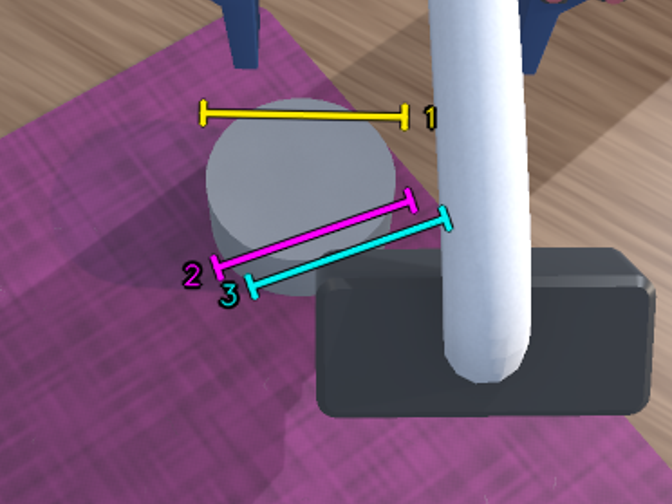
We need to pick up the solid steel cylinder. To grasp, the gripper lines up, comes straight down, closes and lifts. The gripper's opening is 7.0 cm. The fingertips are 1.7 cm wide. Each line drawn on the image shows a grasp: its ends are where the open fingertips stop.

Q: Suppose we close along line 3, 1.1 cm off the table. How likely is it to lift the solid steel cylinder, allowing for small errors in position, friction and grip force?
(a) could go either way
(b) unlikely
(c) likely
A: b
